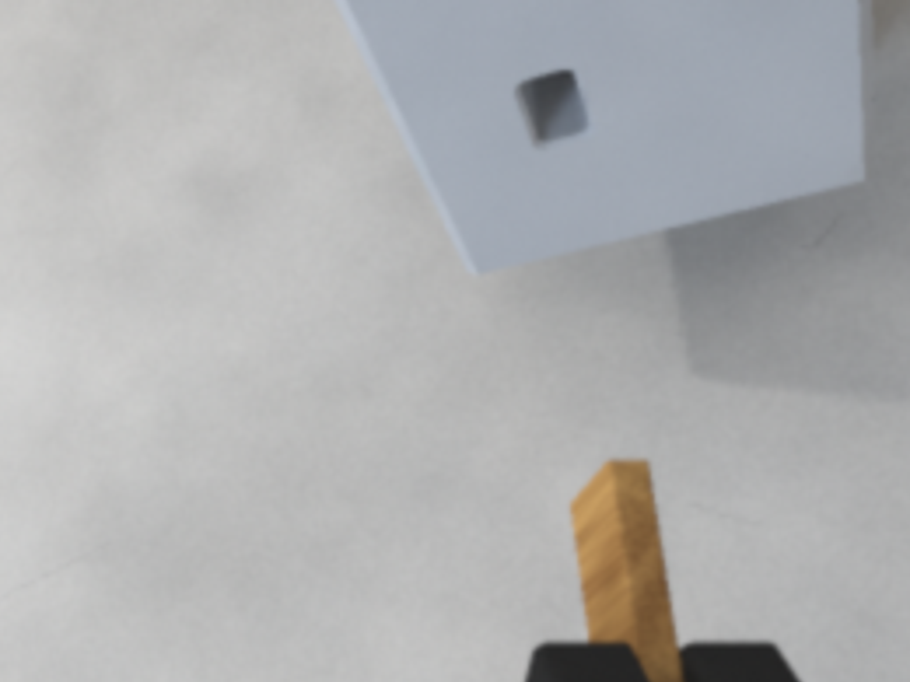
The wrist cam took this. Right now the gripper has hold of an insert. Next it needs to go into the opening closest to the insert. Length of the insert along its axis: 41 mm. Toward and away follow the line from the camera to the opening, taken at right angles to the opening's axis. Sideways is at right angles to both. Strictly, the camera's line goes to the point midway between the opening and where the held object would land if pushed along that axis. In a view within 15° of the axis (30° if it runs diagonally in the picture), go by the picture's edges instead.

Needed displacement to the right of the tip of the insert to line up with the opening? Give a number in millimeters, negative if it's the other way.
0
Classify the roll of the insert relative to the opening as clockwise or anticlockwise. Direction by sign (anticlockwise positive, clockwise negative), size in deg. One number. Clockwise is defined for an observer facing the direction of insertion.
-28
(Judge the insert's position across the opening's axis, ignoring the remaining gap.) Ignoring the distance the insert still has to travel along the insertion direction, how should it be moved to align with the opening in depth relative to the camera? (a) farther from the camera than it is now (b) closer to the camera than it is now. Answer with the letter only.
a
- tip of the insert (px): (608, 483)
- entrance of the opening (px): (555, 110)
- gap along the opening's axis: 43 mm
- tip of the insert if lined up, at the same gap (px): (612, 489)
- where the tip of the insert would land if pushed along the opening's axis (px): (551, 102)
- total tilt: 0°
